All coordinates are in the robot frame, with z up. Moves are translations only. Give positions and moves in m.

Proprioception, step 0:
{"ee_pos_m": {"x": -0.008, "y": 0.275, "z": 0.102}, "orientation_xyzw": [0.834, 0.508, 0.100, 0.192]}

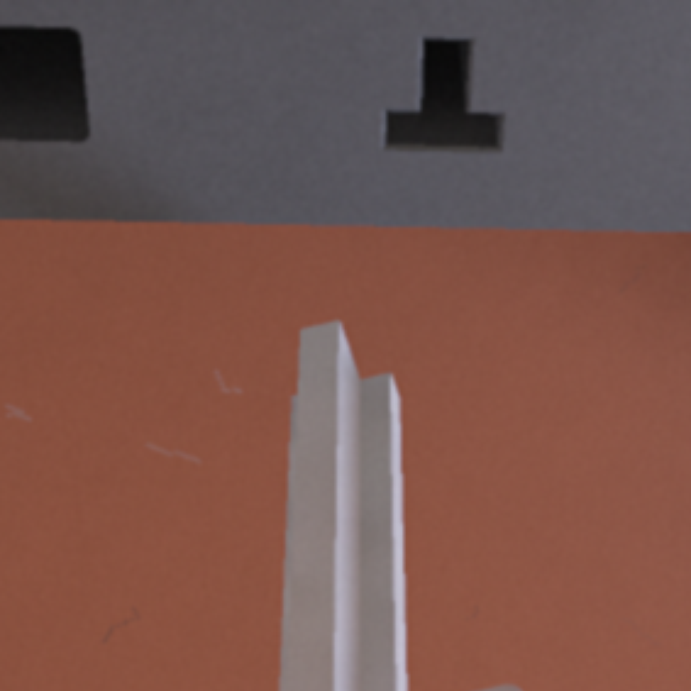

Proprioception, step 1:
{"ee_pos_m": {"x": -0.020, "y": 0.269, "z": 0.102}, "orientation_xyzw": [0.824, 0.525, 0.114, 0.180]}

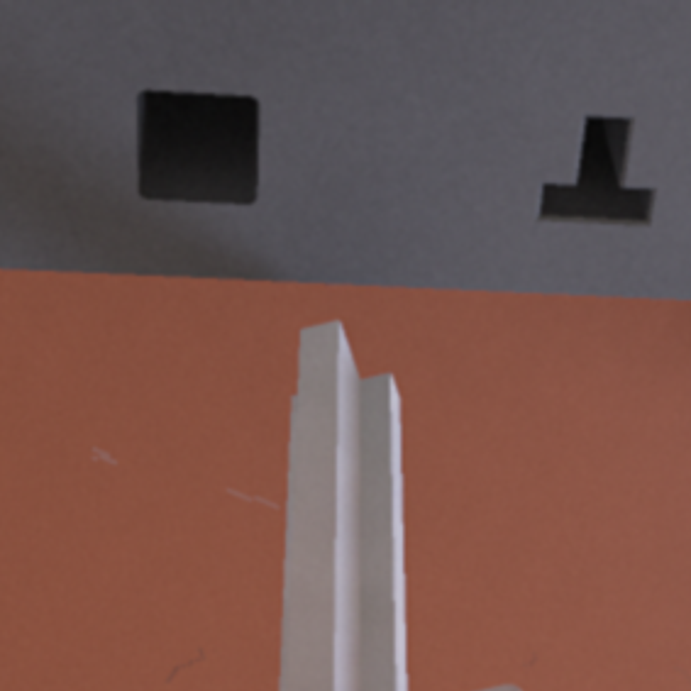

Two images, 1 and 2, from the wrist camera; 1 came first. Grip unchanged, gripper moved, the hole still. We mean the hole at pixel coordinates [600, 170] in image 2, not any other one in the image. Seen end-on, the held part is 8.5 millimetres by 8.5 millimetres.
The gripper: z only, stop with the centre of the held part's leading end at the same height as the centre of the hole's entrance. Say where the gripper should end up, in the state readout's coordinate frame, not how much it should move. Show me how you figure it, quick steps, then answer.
Now at {"x": -0.020, "y": 0.269, "z": 0.102}
Move by {"x": 0.000, "y": 0.000, "z": -0.001}
x: -0.020 + 0.000 = -0.020
y: 0.269 + 0.000 = 0.269
z: 0.102 - 0.001 = 0.101
So: {"x": -0.020, "y": 0.269, "z": 0.101}
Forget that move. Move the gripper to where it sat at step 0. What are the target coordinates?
{"x": -0.008, "y": 0.275, "z": 0.102}
